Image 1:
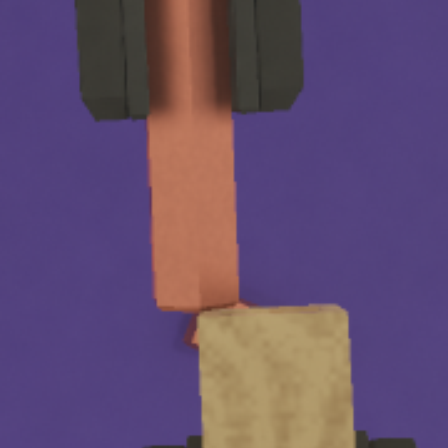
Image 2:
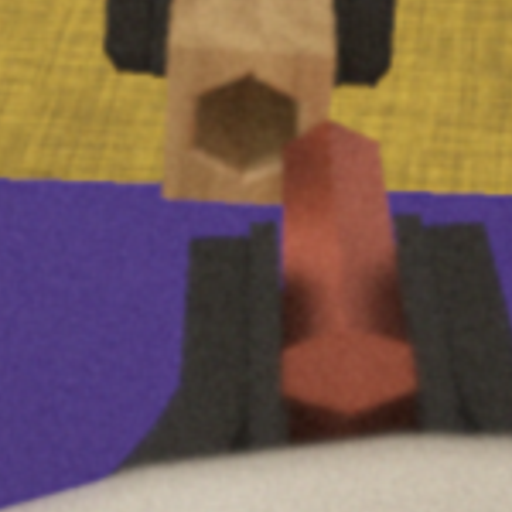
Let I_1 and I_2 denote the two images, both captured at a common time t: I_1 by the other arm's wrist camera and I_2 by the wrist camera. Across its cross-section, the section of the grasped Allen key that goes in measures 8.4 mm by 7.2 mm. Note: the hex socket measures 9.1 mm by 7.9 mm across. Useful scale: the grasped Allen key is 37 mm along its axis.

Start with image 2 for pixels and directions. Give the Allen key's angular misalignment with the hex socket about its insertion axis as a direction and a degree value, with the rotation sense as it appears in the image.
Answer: anticlockwise 7.4 deg

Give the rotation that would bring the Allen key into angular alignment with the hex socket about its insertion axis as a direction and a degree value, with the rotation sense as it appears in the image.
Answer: clockwise 7.4 deg

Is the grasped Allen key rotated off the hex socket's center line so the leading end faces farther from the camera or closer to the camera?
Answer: Farther

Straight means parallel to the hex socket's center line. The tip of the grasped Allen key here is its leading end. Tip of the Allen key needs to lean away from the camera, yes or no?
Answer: No

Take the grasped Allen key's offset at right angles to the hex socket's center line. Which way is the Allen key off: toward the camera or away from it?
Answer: Away from the camera, 3 mm.

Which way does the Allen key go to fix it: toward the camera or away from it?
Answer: Toward the camera, 3 mm.
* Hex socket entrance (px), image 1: (270, 310)
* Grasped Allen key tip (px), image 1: (195, 305)
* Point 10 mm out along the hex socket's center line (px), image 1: (264, 195)
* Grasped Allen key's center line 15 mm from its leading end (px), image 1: (188, 136)
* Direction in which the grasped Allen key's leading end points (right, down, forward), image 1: [0.04, 1.00, 0.06]
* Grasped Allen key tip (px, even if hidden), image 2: (331, 166)
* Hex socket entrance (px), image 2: (246, 128)
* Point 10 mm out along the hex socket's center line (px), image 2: (245, 208)
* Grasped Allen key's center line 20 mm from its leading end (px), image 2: (342, 310)
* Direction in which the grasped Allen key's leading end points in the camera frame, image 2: [0.04, -0.31, 0.95]
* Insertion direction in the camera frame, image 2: [0.04, -0.43, 0.90]
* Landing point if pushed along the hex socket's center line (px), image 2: (331, 161)
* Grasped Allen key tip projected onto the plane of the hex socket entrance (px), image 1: (196, 312)
